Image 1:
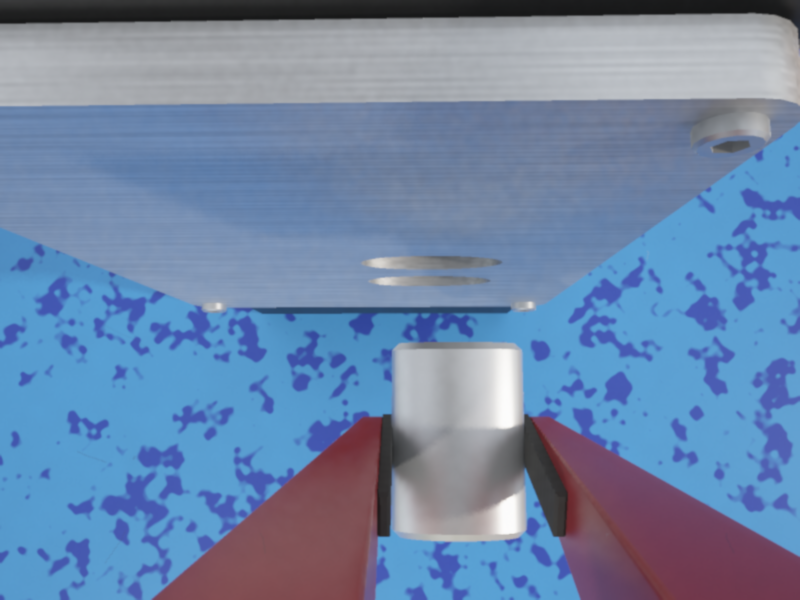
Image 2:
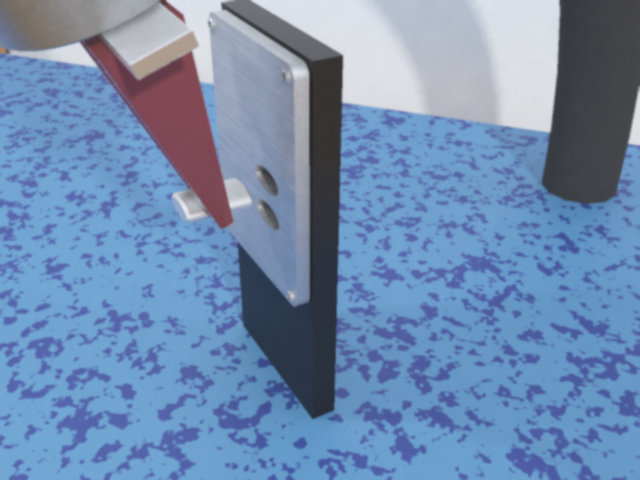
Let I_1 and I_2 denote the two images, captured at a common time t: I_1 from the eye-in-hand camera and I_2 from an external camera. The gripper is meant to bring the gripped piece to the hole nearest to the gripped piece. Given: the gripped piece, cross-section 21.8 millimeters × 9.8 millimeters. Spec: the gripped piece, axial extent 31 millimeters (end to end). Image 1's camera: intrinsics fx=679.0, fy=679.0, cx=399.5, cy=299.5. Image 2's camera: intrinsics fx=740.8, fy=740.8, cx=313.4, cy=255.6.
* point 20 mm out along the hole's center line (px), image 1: (432, 381)
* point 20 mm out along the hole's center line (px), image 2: (227, 190)
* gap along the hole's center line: 13.7 mm
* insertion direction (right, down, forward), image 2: [0.87, -0.28, 0.40]
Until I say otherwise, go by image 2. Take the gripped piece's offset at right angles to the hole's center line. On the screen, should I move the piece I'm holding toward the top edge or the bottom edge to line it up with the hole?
top
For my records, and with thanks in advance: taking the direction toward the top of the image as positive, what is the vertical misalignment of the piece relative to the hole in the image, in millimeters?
-2.4 mm
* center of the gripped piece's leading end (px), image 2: (243, 191)
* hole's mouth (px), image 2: (266, 180)
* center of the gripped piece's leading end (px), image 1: (456, 343)
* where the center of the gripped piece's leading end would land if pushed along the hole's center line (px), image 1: (456, 263)
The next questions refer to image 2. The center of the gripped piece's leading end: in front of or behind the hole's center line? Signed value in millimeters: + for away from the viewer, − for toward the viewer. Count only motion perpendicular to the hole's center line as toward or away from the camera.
-3.5
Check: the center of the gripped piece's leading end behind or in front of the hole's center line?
in front
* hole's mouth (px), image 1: (431, 263)
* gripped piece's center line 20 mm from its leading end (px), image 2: (202, 202)
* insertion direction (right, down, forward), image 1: [0.00, -0.99, 0.14]
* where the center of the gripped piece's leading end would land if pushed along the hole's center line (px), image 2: (270, 184)
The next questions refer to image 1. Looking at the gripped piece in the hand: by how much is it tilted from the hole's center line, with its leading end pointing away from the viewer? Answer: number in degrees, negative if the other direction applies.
0
